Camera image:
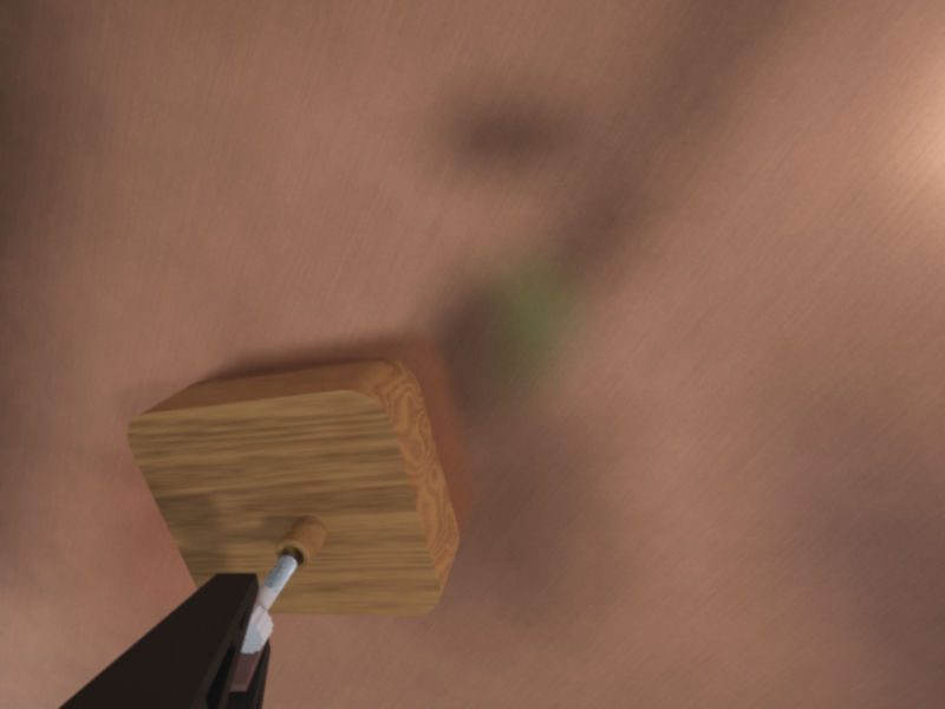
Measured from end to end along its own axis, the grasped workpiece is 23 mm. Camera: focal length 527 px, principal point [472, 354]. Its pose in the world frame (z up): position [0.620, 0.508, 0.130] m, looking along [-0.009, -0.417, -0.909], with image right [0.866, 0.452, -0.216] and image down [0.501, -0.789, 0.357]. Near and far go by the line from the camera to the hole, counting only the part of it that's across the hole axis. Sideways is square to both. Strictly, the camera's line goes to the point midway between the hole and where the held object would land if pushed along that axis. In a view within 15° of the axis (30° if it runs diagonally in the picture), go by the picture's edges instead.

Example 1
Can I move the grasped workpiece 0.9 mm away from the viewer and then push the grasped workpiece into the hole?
Not yet. That move goes the wrong way. Shift the grasped workpiece 0.9 mm toward the viewer. Then slide it straight in.

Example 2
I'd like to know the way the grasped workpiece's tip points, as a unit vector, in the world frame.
[-0.04, -0.01, -1.00]

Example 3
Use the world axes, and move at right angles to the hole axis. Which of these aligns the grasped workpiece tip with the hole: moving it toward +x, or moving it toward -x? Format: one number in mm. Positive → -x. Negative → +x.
0.2

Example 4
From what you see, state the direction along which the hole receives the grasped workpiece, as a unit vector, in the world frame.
[0.00, 0.00, -1.00]

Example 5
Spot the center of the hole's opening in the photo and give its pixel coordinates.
[291, 555]

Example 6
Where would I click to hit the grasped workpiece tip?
[288, 562]

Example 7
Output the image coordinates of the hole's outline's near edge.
[296, 549]

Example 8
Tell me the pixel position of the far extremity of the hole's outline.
[287, 562]

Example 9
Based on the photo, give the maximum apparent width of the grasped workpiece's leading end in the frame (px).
18 px

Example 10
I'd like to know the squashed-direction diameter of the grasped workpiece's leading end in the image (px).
13 px

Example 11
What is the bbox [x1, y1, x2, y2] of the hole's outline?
[281, 546, 302, 564]

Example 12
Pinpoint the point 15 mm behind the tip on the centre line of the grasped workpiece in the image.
[257, 607]

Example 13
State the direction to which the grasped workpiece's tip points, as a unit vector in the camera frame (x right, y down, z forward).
[0.18, -0.37, 0.91]

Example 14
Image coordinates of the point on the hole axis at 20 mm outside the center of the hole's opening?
[246, 615]

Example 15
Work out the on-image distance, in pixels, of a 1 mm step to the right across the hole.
3.7

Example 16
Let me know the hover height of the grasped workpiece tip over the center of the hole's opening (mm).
1.4 mm

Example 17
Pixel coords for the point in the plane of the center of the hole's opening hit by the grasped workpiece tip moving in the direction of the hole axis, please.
[291, 558]

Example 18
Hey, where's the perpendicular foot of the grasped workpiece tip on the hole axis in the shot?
[289, 559]
